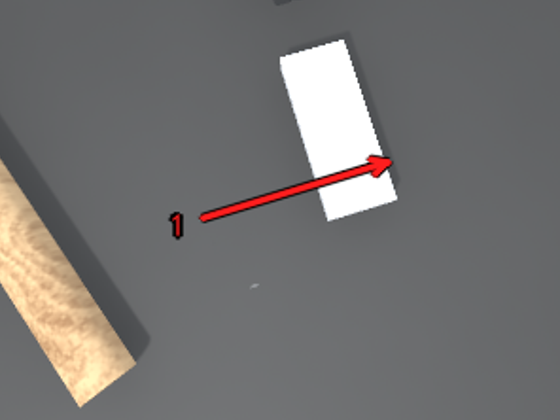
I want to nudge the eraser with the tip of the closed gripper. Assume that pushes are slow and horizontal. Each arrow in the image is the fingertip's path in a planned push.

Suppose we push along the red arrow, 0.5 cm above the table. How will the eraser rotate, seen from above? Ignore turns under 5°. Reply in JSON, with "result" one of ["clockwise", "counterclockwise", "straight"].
{"result": "counterclockwise"}
